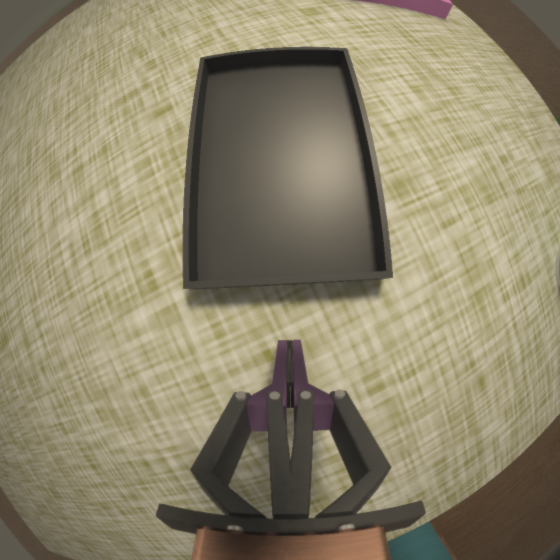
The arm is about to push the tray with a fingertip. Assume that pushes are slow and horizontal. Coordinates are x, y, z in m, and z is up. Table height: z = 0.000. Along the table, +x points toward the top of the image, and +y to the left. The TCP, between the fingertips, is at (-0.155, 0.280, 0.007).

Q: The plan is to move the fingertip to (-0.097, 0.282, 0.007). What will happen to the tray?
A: It slides along with almost no turn.

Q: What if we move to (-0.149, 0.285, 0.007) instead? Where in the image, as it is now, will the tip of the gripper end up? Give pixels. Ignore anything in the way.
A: (281, 343)

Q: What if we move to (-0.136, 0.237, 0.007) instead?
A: (359, 319)
